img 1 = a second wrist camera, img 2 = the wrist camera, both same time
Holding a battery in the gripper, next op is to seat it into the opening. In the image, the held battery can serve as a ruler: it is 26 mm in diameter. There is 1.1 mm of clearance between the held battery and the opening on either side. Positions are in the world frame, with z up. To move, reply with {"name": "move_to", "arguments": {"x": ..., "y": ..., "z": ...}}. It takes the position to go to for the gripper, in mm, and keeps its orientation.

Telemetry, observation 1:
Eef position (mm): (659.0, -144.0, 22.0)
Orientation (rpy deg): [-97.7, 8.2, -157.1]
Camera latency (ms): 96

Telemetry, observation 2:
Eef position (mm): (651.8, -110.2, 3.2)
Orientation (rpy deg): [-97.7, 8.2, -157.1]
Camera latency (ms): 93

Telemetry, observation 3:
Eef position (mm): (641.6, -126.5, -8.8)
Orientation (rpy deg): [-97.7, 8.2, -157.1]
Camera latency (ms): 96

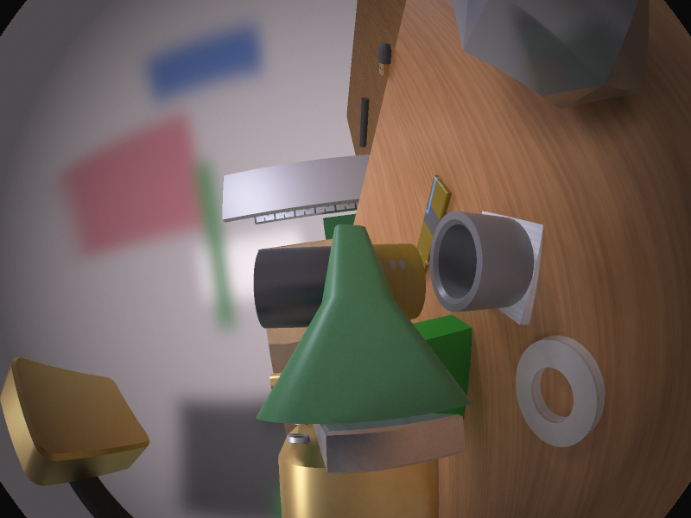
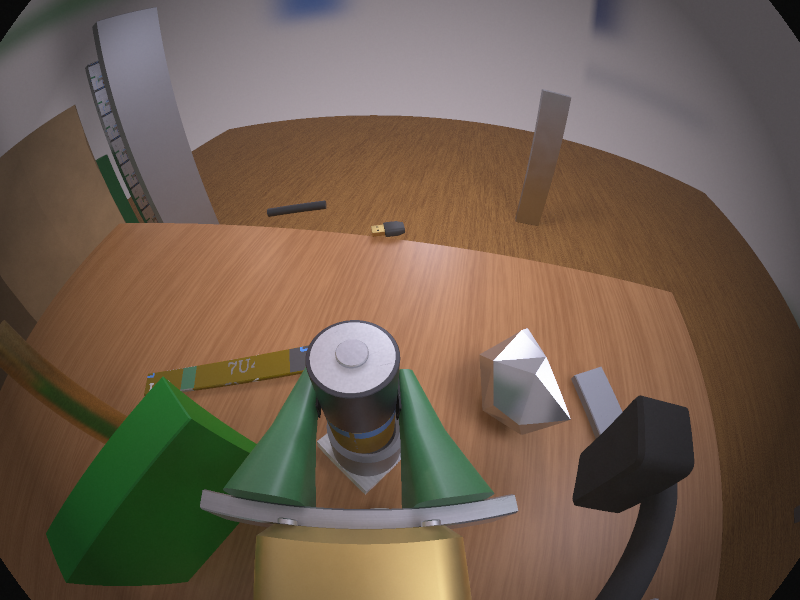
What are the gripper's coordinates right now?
(641.6, -126.5, -8.8)
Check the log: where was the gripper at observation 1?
(659.0, -144.0, 22.0)
